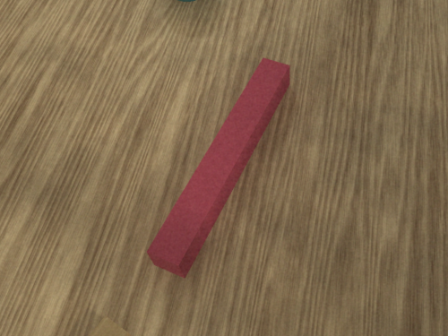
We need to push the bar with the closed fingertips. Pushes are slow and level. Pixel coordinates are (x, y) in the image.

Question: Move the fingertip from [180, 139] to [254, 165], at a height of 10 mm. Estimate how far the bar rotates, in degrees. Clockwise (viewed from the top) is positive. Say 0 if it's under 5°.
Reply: 24
